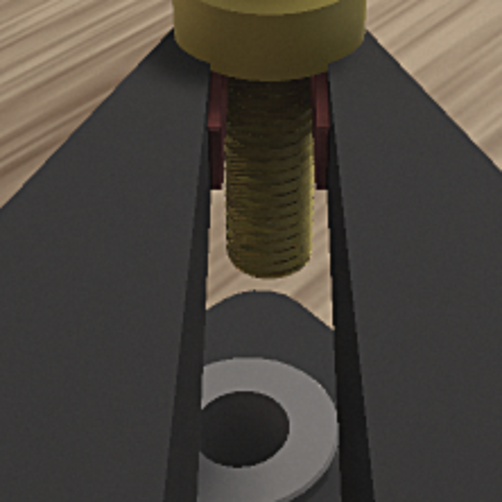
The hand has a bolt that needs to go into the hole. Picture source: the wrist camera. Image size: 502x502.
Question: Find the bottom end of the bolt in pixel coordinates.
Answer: (269, 251)
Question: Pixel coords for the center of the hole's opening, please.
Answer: (241, 427)
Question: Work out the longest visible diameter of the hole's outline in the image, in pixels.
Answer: 97 px
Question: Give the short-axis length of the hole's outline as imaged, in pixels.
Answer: 76 px
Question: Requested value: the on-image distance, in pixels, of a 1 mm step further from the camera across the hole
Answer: 6.7
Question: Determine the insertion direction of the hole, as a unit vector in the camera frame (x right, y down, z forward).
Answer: [0.06, 0.84, 0.54]
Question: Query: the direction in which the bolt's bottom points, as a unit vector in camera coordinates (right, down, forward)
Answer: [0.00, 0.82, 0.57]
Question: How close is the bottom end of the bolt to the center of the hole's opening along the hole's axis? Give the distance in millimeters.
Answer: 19.9 mm
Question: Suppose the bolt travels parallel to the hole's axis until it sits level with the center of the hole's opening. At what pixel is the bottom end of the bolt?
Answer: (278, 374)
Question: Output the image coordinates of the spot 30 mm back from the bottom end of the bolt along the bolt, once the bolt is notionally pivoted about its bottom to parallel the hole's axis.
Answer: (252, 23)
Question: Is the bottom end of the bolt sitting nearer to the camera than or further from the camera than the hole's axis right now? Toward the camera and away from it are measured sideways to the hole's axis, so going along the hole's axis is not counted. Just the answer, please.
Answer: Further
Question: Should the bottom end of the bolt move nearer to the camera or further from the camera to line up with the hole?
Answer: Nearer
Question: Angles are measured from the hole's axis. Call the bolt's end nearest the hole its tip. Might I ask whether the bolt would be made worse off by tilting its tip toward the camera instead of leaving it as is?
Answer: No
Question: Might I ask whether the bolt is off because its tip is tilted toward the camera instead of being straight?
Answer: No
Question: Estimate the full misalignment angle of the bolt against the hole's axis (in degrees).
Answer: 4 deg
